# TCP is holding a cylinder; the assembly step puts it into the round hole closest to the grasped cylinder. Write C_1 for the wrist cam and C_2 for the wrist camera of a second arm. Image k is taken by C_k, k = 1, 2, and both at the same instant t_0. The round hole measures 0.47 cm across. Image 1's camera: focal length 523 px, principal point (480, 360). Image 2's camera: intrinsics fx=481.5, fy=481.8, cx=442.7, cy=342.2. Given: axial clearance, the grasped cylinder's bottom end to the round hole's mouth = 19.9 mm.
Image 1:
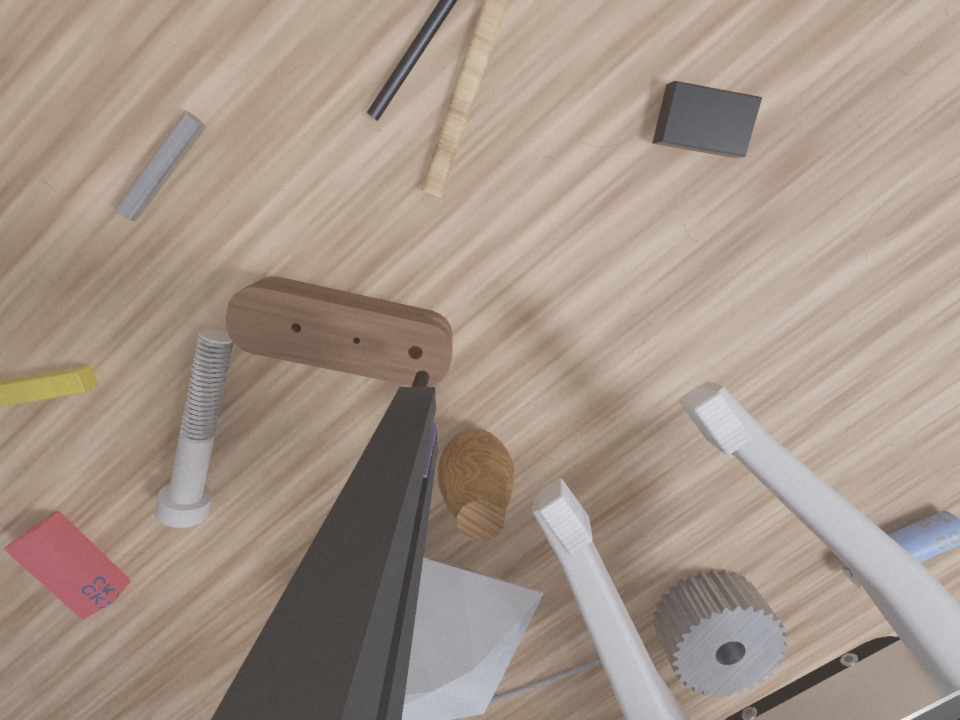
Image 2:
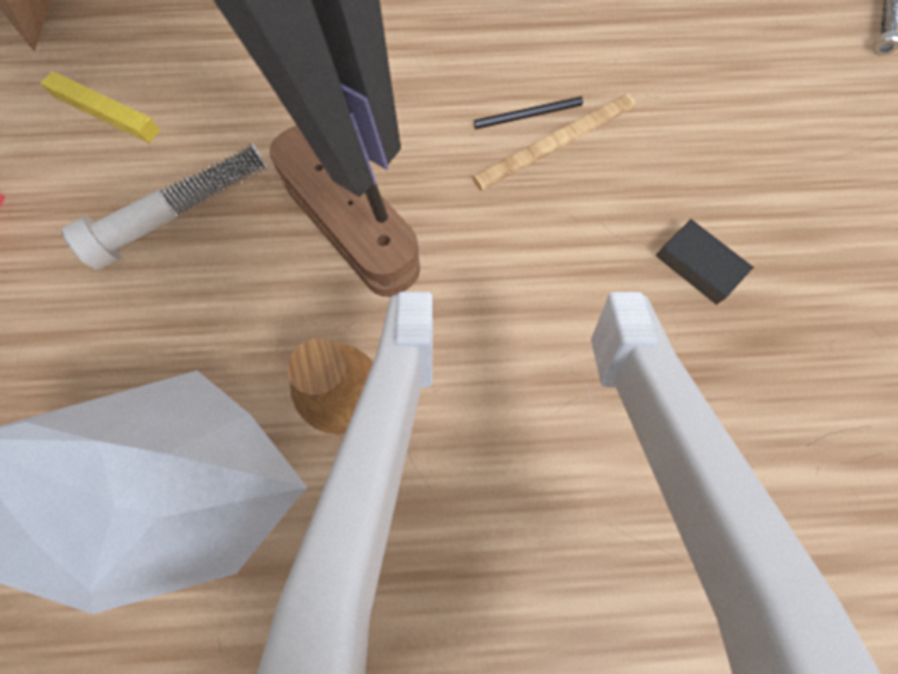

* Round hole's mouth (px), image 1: (414, 352)
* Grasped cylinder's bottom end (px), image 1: (422, 377)
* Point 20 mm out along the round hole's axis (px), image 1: (411, 372)
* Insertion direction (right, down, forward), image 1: [-0.06, -0.32, 0.95]
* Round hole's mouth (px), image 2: (383, 240)
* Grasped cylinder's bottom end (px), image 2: (381, 217)
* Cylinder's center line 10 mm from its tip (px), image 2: (374, 198)
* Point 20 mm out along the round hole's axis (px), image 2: (376, 208)
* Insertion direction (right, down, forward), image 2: [-0.01, 0.31, 0.95]
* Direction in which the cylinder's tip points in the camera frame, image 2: [0.09, 0.31, 0.95]
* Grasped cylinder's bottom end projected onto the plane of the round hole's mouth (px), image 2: (388, 247)
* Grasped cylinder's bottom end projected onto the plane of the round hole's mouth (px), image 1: (425, 356)

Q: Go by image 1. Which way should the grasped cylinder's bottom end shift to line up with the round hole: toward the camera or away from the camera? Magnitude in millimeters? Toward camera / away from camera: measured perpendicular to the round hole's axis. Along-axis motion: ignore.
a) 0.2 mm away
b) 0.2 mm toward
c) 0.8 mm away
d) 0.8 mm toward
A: d

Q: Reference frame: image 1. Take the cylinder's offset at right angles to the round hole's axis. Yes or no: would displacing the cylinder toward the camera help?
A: Yes
